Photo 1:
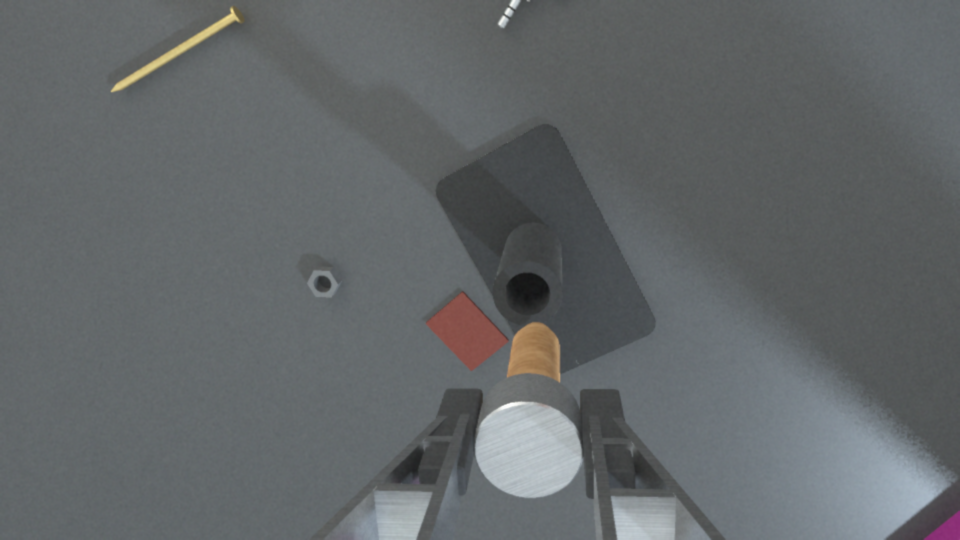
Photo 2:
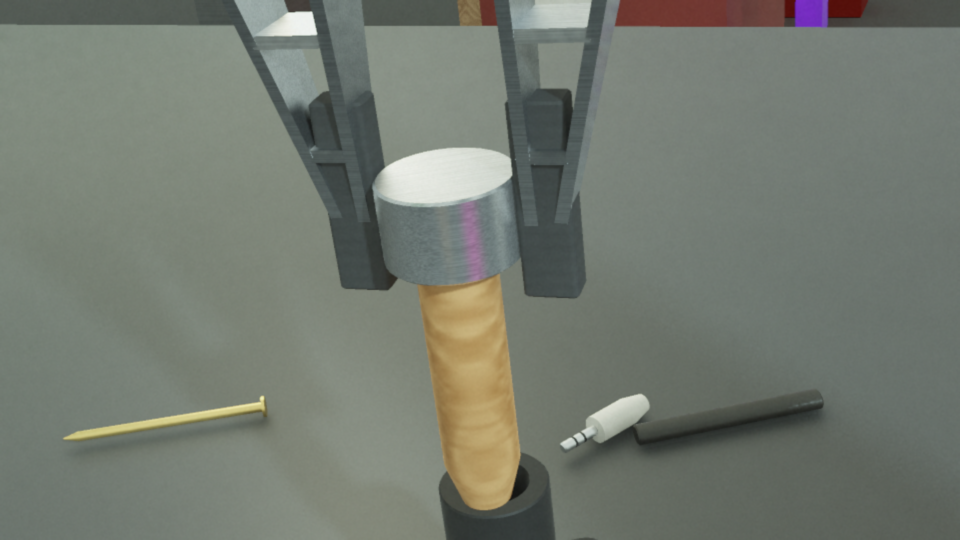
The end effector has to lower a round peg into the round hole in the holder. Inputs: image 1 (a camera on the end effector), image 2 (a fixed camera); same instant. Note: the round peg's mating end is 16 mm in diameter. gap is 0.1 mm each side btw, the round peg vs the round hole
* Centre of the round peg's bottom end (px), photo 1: [536, 336]
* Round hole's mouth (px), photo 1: [527, 294]
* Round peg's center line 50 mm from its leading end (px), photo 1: [531, 405]
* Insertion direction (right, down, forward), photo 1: [0.11, -0.29, 0.95]
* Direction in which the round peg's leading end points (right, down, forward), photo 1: [0.11, -0.29, 0.95]
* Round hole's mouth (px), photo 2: [493, 481]
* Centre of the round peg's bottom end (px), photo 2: [487, 494]
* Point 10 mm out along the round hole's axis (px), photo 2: [489, 444]
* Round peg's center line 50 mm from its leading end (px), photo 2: [459, 285]
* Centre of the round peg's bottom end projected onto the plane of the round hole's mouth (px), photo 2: [490, 520]
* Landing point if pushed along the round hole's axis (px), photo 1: [536, 328]

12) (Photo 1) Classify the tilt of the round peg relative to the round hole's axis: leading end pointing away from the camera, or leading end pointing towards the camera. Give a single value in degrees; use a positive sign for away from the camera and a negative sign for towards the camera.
0

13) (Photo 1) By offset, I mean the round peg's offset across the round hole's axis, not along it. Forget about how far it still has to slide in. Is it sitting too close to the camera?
No

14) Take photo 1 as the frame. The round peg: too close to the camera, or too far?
Too far

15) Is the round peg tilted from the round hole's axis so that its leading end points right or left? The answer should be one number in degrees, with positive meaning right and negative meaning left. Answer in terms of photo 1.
0

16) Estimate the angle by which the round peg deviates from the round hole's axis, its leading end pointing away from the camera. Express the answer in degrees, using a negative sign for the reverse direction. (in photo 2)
0
